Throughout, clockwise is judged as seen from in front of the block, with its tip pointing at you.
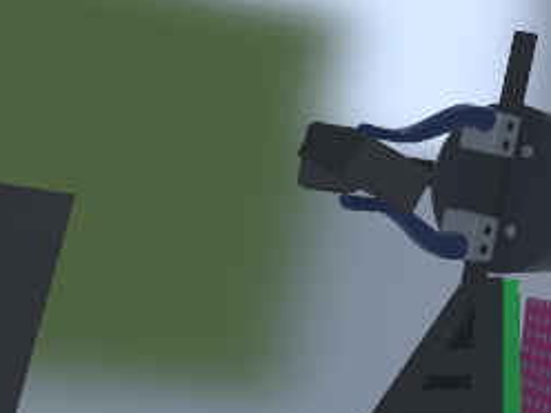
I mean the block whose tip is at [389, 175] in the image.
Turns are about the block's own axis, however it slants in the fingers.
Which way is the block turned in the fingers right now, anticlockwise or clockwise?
clockwise
